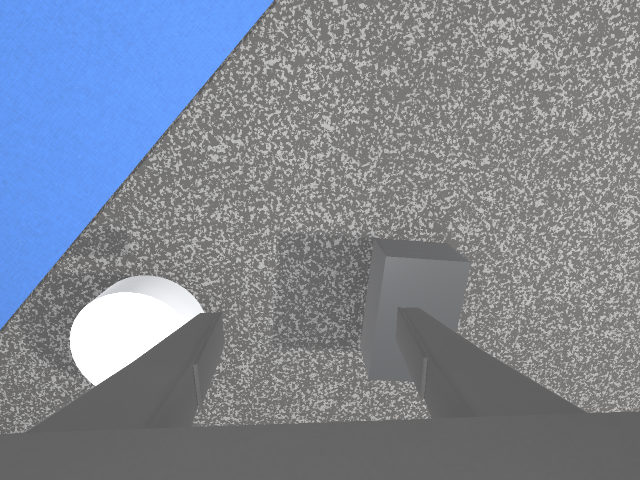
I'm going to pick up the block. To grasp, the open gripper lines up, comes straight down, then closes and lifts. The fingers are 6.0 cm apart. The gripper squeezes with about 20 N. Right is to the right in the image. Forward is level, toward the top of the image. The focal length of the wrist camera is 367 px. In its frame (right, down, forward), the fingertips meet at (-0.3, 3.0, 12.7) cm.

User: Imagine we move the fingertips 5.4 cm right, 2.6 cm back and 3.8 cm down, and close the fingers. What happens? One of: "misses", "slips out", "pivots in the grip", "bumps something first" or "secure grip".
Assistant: misses
